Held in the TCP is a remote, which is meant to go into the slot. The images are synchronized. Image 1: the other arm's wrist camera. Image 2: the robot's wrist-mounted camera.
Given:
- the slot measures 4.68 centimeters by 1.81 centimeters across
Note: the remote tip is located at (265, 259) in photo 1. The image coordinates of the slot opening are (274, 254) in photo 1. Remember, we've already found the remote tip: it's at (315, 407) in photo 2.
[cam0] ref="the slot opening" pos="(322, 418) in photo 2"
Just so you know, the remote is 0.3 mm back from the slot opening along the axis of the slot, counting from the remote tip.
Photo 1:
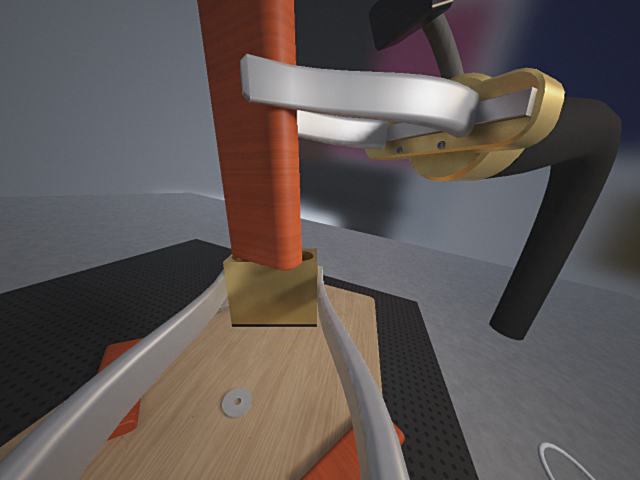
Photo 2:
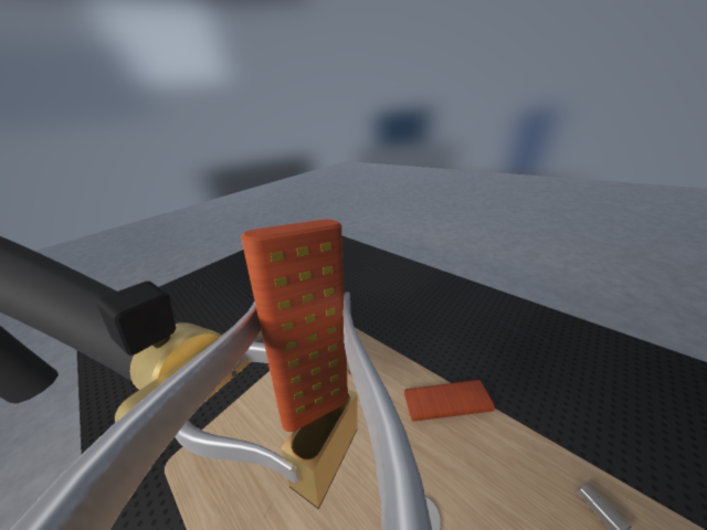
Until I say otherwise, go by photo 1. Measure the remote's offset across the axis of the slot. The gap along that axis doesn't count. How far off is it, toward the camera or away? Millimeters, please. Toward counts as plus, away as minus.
+6.8 mm

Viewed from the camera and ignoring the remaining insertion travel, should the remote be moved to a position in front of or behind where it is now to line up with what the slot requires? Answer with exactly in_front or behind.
behind

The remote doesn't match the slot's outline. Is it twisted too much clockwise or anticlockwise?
clockwise

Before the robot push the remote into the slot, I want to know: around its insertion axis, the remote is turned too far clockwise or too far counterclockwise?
Too far clockwise

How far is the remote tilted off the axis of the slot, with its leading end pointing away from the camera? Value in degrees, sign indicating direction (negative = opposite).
1

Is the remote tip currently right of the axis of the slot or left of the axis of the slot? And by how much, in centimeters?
Left, 0.49 cm

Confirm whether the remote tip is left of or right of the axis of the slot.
Left

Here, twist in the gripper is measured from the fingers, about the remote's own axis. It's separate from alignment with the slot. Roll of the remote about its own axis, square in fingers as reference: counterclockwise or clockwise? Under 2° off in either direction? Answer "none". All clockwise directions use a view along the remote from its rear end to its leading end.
Counterclockwise
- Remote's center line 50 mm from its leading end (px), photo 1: (257, 165)
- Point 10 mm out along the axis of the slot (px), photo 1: (273, 238)
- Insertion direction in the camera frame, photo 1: [0.00, 0.96, 0.29]
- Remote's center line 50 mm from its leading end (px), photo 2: (308, 349)
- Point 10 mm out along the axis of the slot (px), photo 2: (321, 407)
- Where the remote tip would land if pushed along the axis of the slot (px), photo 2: (315, 408)
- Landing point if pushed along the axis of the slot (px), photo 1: (265, 259)
